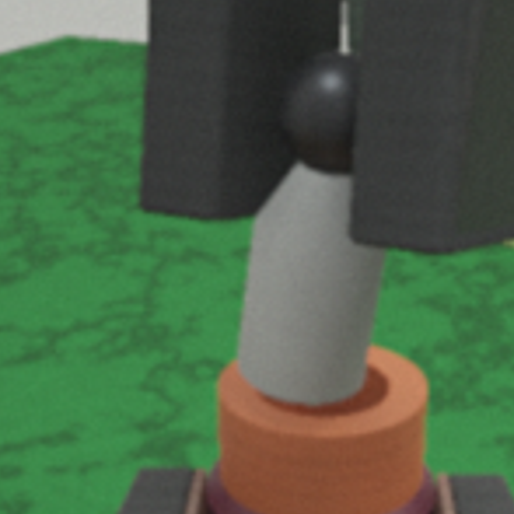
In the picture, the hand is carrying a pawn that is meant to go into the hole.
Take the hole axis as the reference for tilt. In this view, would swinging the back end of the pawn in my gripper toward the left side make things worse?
No

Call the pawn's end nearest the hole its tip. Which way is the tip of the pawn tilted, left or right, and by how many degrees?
Left, 7 degrees

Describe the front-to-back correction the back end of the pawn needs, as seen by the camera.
Leaning away from the camera

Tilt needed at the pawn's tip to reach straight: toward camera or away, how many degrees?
Toward, 4°

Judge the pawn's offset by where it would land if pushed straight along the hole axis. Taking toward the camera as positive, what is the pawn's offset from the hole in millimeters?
4.5 mm
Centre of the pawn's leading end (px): (300, 372)
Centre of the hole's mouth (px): (322, 384)
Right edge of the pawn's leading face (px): (358, 379)
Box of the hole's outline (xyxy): [254, 354, 390, 417]
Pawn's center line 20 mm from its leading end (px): (328, 183)
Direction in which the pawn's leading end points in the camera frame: [-0.13, 0.91, 0.39]
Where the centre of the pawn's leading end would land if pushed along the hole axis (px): (300, 405)
